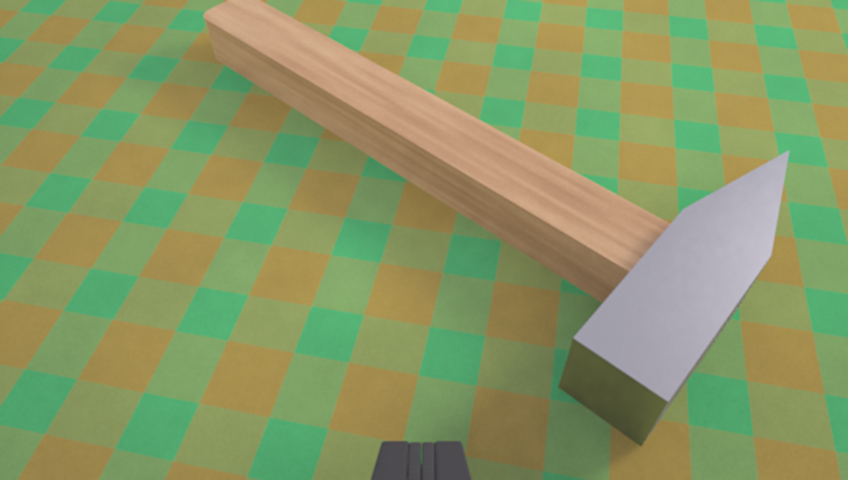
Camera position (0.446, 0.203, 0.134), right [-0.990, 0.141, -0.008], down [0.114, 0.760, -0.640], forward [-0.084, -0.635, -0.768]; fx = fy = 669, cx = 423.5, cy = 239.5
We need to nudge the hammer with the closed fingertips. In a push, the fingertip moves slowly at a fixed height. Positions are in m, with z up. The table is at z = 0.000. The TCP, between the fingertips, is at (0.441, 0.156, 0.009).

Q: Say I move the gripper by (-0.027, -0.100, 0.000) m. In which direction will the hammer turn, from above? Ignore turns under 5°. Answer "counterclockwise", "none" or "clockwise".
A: clockwise
